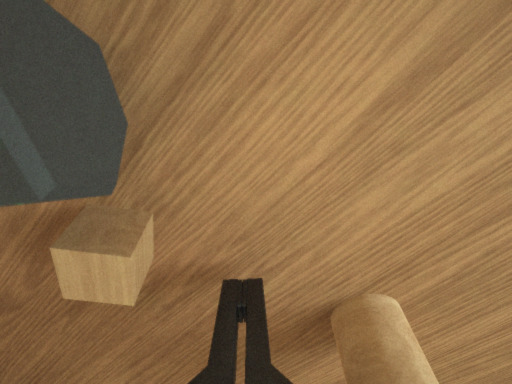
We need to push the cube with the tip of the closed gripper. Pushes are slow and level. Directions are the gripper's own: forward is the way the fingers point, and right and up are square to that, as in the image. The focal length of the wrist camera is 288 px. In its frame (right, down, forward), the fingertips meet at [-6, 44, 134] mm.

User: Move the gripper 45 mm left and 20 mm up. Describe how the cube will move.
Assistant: It slides along with almost no turn.

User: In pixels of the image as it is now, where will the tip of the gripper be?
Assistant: [135, 260]

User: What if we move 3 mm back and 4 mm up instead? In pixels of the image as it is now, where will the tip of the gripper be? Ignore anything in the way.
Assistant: [242, 286]

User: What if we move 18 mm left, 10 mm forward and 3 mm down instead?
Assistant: [207, 277]

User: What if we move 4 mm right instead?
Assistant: [252, 286]

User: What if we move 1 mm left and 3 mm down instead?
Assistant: [242, 291]
